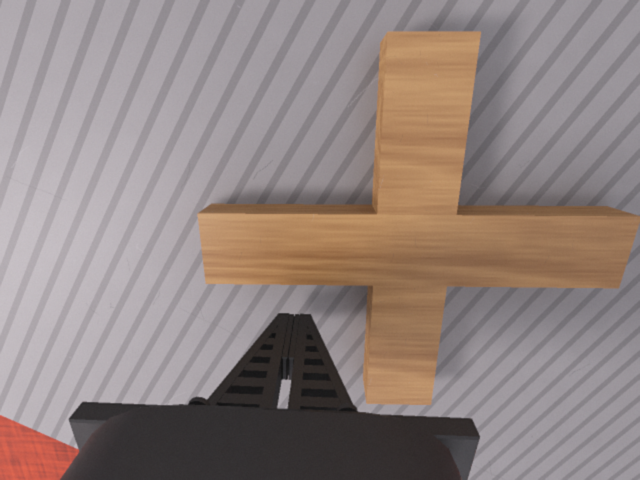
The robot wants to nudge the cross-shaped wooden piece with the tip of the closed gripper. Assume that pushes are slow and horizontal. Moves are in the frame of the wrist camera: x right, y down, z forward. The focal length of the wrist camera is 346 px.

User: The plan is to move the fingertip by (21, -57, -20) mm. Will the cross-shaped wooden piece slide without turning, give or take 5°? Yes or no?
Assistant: No
